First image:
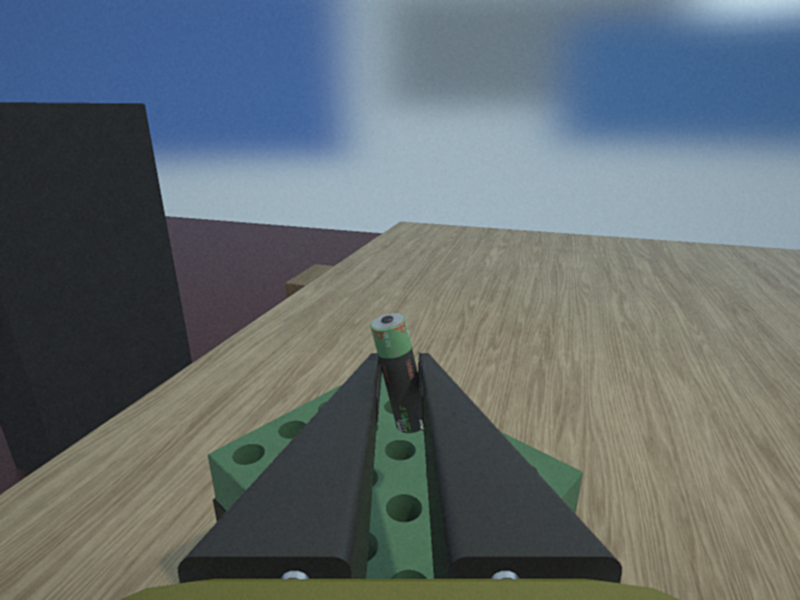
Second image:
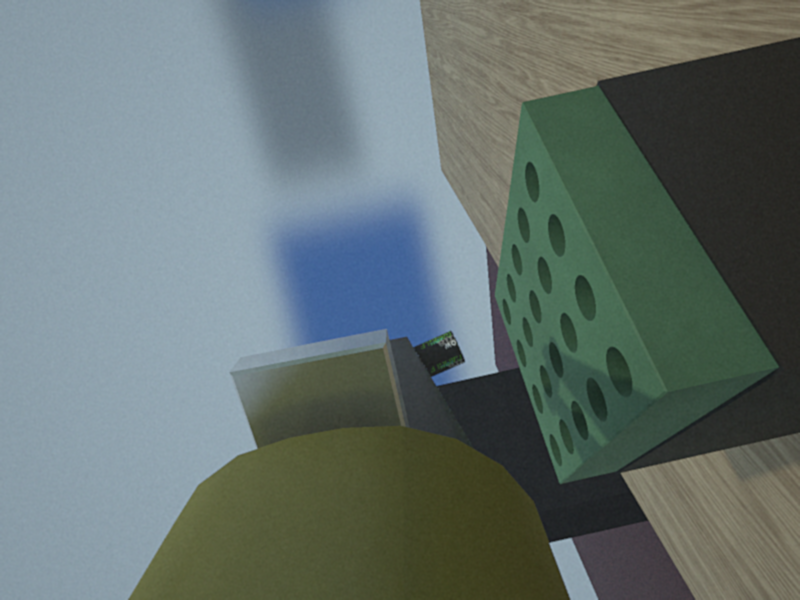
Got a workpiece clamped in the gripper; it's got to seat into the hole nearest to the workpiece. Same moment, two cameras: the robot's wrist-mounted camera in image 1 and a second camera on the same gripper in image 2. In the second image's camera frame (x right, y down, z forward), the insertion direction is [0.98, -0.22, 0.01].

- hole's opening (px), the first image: (404, 507)
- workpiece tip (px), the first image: (412, 423)
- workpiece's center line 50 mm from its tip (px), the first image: (387, 320)
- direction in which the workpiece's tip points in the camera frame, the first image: [0.21, 0.90, 0.38]
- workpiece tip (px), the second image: (458, 346)
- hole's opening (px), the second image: (568, 332)
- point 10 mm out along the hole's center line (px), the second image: (544, 338)
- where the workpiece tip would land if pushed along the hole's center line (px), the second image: (564, 322)
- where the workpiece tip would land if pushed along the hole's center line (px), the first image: (411, 502)

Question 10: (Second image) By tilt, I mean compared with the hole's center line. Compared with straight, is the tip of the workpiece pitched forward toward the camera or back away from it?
The tip is pitched forward toward the camera.

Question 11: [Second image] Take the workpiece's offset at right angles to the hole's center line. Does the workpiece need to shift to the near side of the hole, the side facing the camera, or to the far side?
near

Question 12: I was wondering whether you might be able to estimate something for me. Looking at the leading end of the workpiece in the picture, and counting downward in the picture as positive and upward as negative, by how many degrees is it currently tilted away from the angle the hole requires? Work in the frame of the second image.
-11°

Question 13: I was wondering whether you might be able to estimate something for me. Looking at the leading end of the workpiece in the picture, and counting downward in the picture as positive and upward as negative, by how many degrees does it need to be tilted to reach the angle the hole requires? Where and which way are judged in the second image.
+11°
